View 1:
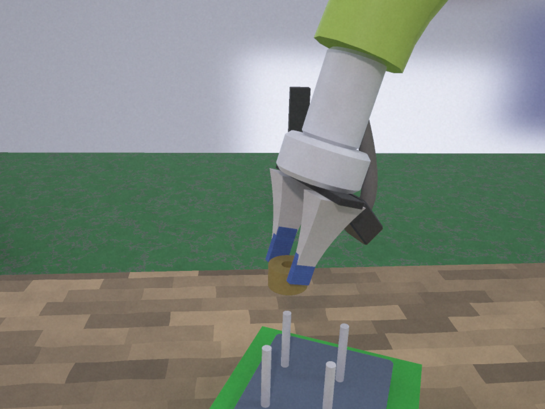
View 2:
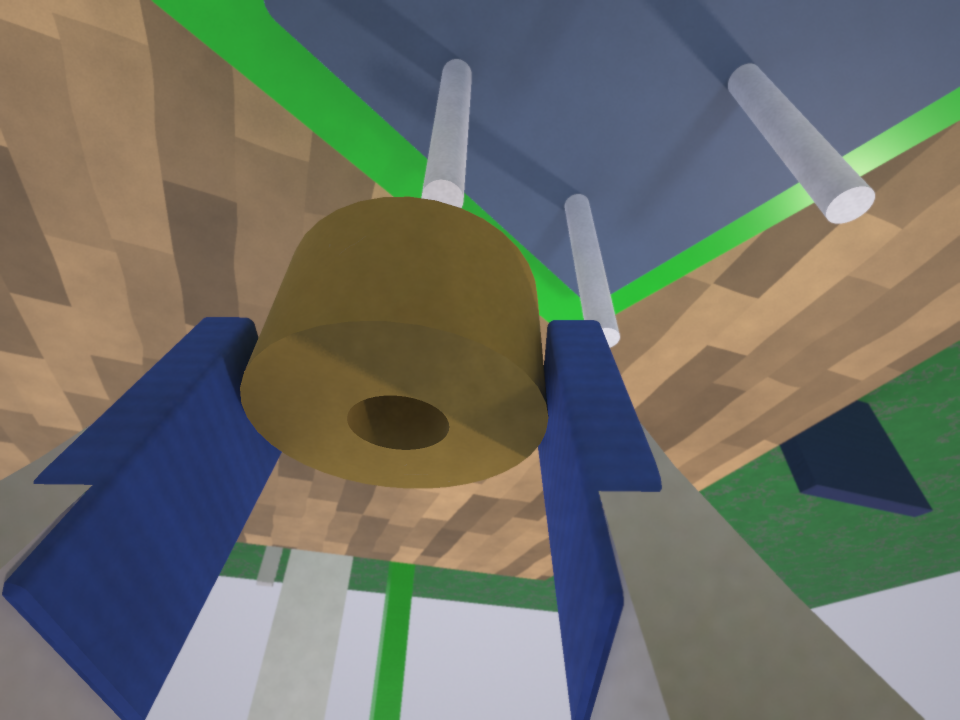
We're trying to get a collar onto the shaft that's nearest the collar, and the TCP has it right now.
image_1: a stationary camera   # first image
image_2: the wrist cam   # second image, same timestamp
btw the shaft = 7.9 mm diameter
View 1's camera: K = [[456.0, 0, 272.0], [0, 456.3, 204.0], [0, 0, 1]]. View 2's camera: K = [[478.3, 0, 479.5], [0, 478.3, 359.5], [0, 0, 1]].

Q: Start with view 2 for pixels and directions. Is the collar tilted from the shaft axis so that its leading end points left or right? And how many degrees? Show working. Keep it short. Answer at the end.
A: Leading end at [416, 304]
20 mm back along its center line: [399, 417]
If it were straight, that would be at [399, 417]
The difference has a component of 0.0 px left
At about 8.23 px/mm, that's 0.0 / 8.23 = 0.0 mm
Its rear end leans asin(0.0 / 20) = 0° that way
Final answer: 0°

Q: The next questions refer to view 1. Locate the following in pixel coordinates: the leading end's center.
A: [287, 284]

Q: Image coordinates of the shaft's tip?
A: [287, 313]

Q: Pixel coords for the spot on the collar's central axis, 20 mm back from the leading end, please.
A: [288, 265]

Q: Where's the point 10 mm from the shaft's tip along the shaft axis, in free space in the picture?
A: [287, 303]

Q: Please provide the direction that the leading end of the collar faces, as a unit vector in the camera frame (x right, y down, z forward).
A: [-0.03, 0.93, 0.35]

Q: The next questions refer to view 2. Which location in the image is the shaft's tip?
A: [442, 199]

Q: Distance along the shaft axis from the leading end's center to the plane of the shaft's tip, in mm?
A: 28.8 mm

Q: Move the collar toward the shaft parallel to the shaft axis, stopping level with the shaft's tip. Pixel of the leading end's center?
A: [431, 197]

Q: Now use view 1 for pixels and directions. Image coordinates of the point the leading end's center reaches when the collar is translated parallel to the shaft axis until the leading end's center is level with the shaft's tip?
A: [286, 311]

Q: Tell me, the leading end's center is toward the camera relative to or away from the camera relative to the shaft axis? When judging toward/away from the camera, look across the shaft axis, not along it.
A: away

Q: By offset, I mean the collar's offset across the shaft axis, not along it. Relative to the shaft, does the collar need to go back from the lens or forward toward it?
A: Forward toward the lens, 2.0 mm.
